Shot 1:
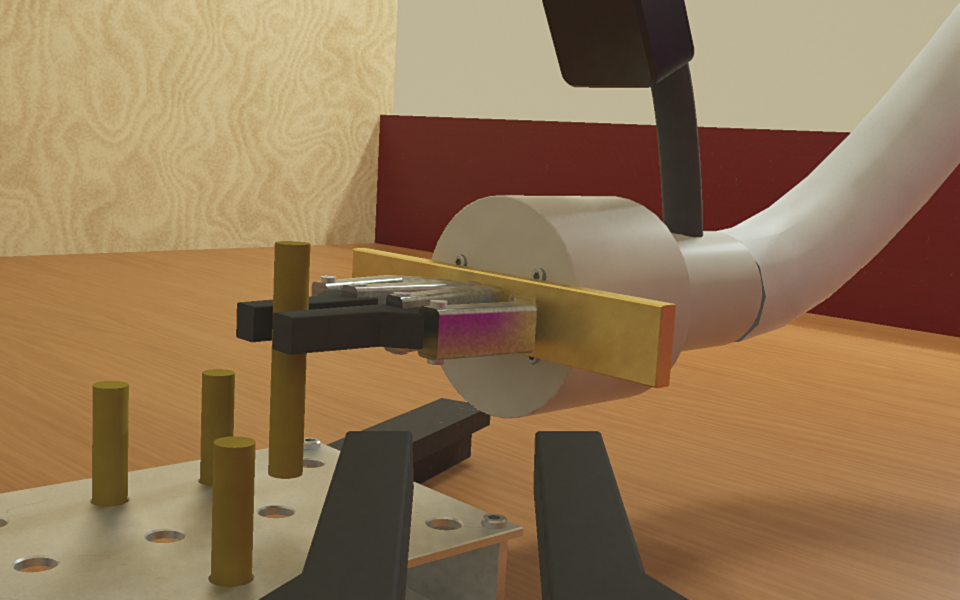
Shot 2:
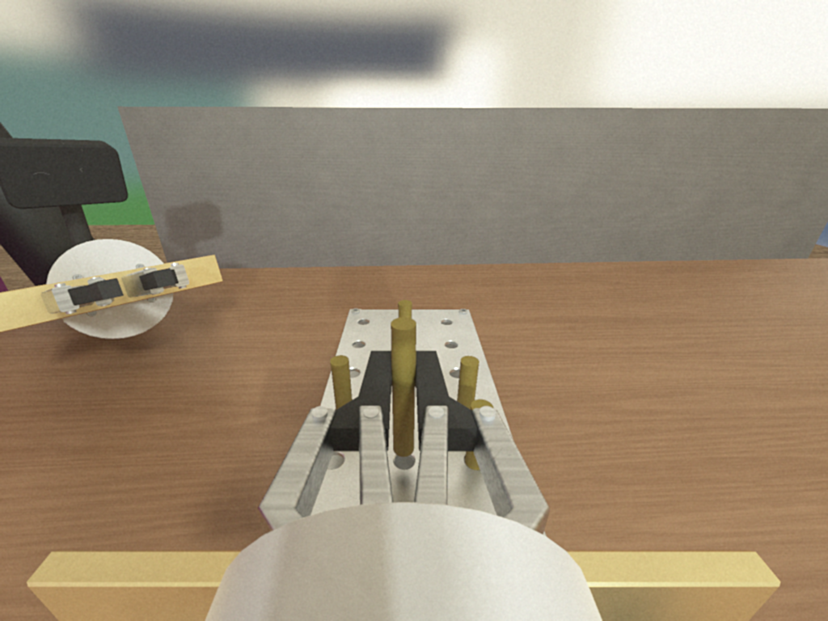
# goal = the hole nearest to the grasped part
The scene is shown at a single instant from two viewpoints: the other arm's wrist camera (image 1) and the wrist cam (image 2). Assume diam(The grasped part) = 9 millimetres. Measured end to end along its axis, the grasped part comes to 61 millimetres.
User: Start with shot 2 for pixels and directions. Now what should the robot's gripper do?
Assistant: Shift the grasped part 2.3 mm farther from the camera. Then guide it straight in.
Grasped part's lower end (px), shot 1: (285, 473)
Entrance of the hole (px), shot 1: (276, 511)
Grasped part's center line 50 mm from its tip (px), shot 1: (291, 285)
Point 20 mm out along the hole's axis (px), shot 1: (278, 438)
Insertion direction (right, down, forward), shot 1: [-0.06, 0.99, 0.14]
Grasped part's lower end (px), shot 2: (403, 448)
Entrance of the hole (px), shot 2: (404, 460)
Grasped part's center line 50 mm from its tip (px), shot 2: (403, 349)
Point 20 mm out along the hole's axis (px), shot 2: (404, 426)
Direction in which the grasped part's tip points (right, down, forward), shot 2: [0.00, 0.89, 0.45]
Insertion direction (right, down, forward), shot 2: [0.00, 0.89, 0.45]
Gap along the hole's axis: 10.1 mm
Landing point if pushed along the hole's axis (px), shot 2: (403, 464)
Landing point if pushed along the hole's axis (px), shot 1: (284, 510)
